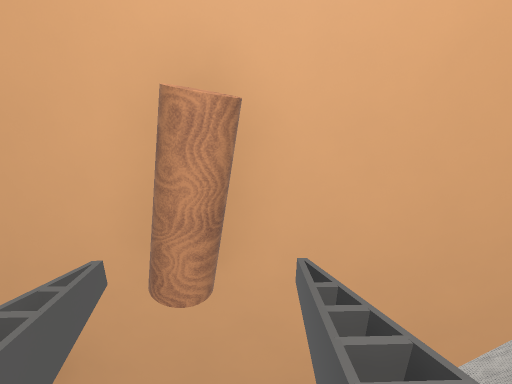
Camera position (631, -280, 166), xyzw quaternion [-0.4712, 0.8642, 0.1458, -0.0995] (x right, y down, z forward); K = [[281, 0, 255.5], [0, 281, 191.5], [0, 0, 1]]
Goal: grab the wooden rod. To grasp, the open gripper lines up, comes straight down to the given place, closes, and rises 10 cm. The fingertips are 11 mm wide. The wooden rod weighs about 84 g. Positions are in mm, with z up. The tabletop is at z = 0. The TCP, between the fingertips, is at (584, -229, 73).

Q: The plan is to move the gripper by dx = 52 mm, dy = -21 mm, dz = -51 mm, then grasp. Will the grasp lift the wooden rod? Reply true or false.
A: true

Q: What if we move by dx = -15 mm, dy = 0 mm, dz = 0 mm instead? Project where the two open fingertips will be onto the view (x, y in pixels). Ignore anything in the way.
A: (132, 299) and (314, 296)

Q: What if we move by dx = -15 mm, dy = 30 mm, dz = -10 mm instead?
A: (88, 312) and (251, 309)

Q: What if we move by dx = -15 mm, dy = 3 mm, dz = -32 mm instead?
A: (151, 257) and (295, 255)

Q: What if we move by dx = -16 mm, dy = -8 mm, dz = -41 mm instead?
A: (173, 238) and (309, 237)

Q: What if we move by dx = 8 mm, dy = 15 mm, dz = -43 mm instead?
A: (110, 225) and (250, 224)

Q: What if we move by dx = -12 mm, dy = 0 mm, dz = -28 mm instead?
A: (149, 255) and (299, 253)

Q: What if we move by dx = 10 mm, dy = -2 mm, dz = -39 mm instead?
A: (129, 209) and (276, 208)

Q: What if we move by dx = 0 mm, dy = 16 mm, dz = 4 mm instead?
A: (68, 298) and (262, 295)
